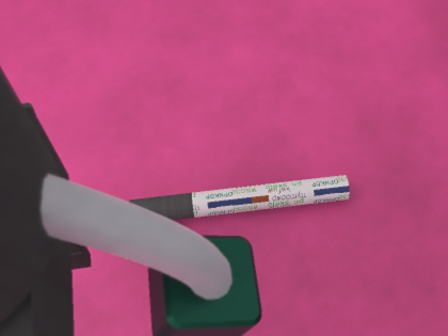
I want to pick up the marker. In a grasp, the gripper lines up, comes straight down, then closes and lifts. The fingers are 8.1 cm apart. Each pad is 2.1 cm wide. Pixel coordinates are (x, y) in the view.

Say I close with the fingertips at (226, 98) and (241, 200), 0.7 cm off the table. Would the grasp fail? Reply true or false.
true
